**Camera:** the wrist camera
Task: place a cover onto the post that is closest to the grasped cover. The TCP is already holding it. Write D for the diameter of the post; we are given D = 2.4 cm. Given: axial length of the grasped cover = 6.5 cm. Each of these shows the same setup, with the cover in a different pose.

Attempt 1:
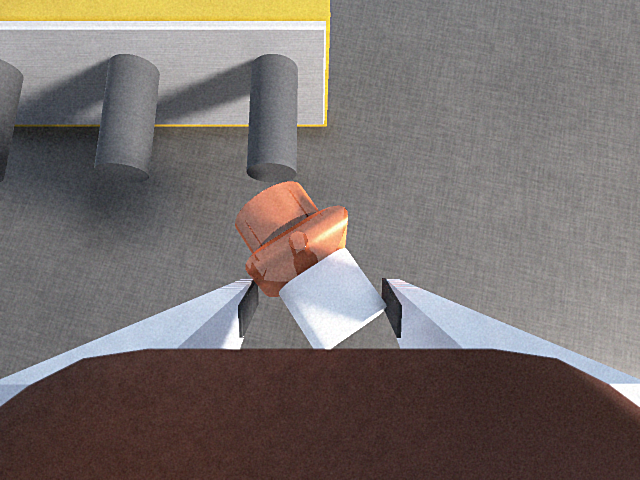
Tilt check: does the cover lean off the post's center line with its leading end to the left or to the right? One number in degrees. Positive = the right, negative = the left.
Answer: -32
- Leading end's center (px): (268, 207)

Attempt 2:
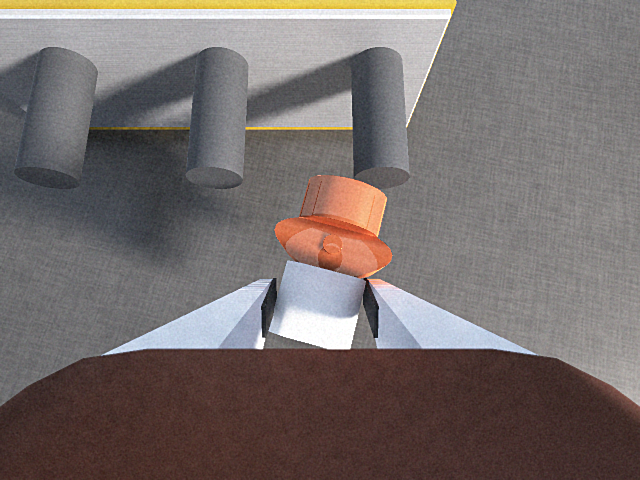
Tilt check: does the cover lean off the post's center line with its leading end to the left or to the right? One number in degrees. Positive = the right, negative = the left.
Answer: +15
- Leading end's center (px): (347, 190)

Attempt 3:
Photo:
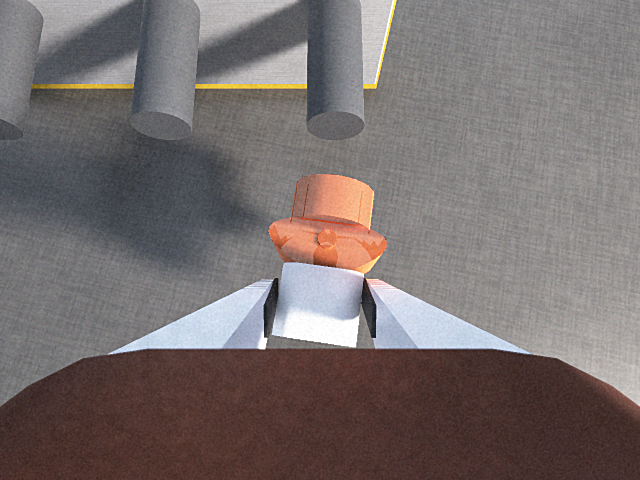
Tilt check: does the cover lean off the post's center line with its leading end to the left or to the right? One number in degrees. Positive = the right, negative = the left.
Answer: +8
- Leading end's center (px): (334, 189)

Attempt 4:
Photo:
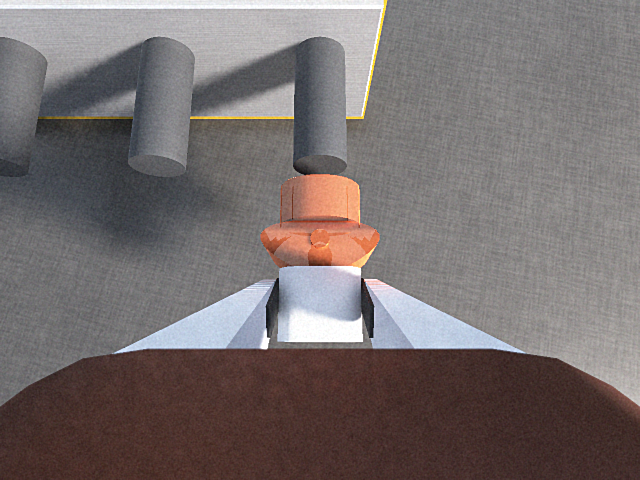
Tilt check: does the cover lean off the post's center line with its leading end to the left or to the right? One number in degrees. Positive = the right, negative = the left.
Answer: 0
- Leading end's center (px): (320, 188)

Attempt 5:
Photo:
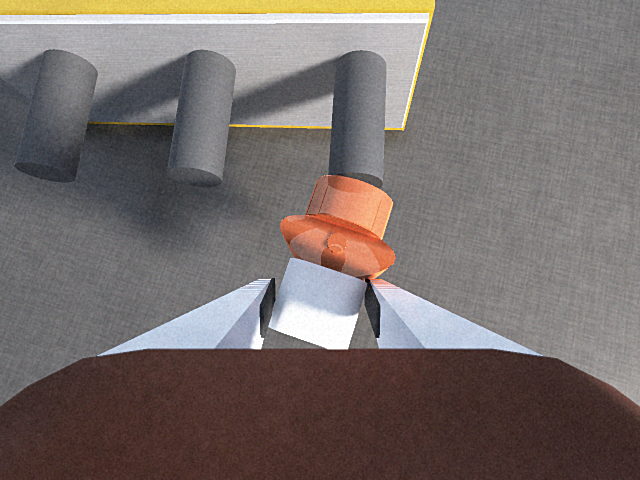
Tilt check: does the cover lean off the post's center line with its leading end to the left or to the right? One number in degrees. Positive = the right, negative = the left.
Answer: +15
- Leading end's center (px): (354, 192)

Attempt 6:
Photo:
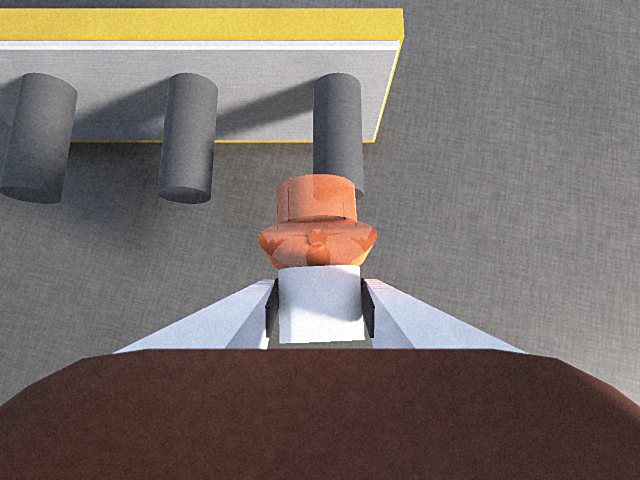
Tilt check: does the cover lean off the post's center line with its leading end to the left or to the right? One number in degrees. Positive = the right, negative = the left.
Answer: -3
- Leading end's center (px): (315, 189)

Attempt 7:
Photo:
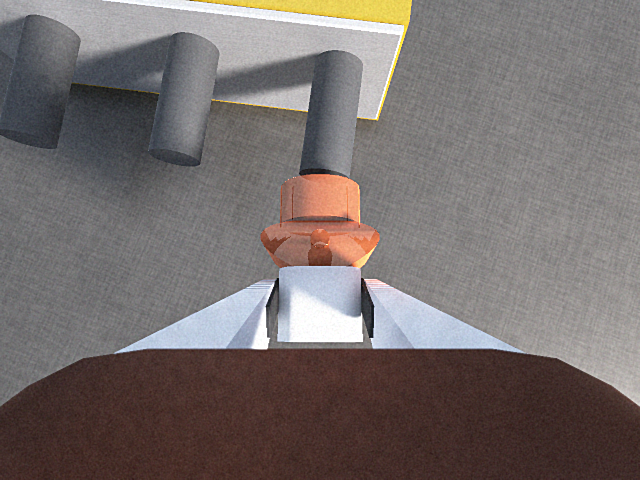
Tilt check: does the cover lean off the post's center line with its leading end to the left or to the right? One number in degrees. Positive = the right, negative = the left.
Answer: -7
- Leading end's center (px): (319, 188)

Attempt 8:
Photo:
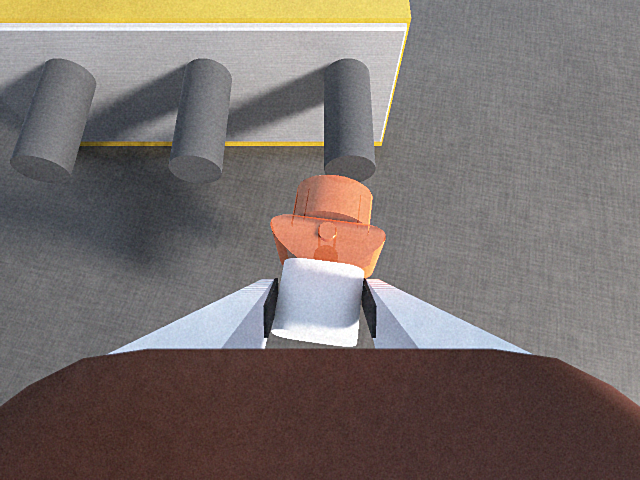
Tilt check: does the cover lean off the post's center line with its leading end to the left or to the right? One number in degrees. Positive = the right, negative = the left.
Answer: +8
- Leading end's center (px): (334, 194)
